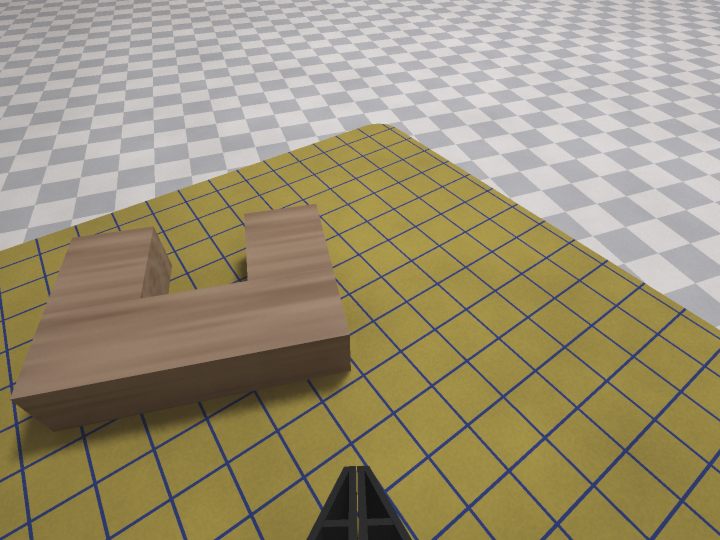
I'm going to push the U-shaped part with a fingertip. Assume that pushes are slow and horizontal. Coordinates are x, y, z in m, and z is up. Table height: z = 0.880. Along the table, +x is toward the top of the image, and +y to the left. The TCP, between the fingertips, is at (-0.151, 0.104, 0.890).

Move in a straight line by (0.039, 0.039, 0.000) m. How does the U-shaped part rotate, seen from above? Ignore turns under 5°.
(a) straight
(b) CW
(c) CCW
a
